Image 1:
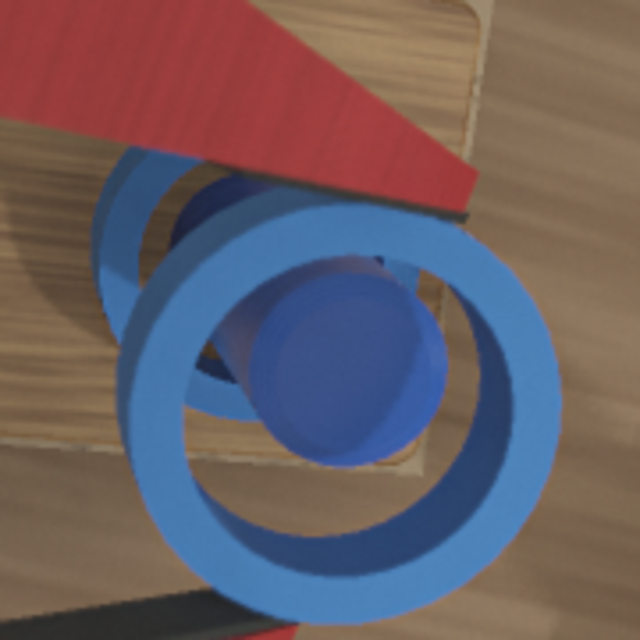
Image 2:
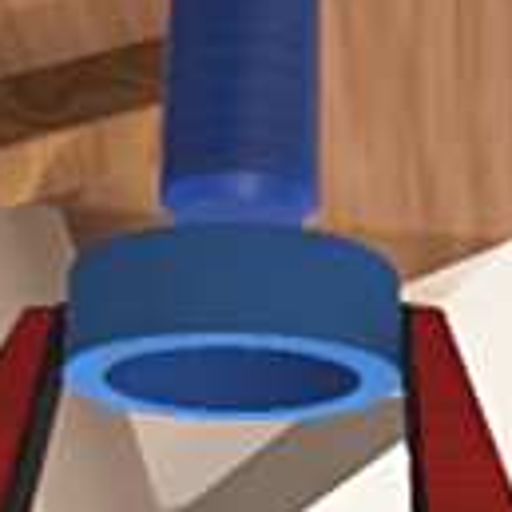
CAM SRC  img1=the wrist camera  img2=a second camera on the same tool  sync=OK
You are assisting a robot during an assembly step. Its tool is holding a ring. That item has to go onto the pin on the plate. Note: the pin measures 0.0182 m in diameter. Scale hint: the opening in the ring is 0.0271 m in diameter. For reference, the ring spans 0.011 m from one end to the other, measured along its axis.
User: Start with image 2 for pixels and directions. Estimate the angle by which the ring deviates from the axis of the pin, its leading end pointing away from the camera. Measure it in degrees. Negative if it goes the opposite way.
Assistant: 0
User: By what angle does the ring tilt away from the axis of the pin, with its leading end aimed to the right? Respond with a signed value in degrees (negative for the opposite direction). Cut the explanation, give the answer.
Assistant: 0
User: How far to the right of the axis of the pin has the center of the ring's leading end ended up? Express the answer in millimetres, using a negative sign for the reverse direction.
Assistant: 0
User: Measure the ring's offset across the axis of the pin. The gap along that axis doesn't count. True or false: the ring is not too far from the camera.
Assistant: True
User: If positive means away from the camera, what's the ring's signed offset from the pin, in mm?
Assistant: -4 mm
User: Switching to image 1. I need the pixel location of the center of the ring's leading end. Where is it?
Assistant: (326, 385)
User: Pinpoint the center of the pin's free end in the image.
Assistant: (354, 376)
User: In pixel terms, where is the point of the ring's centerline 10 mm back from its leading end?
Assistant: (349, 415)
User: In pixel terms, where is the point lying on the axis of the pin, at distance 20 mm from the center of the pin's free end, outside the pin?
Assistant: (403, 435)
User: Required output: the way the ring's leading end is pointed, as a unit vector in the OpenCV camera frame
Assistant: [-0.34, -0.26, 0.90]
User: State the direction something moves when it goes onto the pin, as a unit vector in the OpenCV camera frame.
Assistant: [-0.34, -0.26, 0.90]
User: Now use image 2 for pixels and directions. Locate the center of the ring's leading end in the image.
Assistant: (233, 279)
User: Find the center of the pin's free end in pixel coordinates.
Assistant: (239, 220)
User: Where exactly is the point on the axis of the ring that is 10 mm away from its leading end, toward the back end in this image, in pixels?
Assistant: (232, 370)
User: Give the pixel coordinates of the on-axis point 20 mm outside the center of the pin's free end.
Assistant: (235, 395)
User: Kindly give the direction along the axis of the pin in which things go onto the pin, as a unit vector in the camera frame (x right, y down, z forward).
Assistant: [0.00, -0.93, 0.37]
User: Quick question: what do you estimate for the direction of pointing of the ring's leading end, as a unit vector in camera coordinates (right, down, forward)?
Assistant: [0.00, -0.93, 0.37]
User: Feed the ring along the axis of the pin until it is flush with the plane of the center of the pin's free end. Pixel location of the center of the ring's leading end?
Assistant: (235, 205)
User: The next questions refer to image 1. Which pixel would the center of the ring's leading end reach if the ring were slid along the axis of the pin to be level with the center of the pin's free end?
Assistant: (307, 362)
